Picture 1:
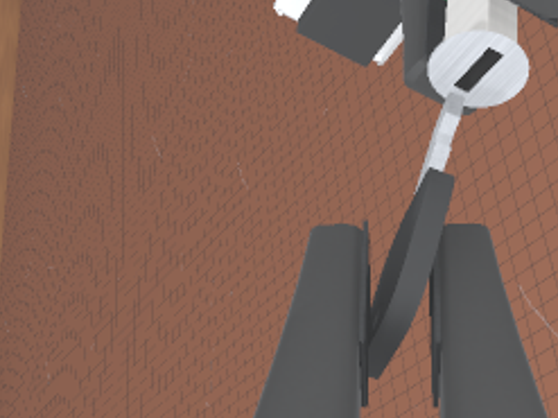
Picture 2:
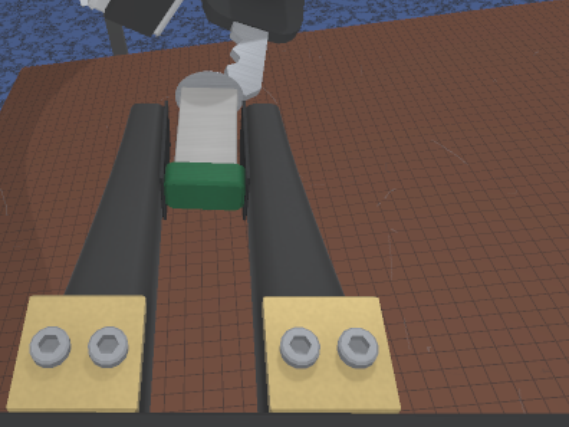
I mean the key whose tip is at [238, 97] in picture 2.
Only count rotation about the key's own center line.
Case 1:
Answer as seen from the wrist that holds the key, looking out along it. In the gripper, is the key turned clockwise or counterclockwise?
clockwise
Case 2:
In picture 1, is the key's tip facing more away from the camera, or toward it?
away
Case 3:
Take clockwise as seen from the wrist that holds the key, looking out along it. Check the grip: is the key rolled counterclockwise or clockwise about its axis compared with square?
clockwise
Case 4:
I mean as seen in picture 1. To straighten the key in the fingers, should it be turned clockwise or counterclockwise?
counterclockwise
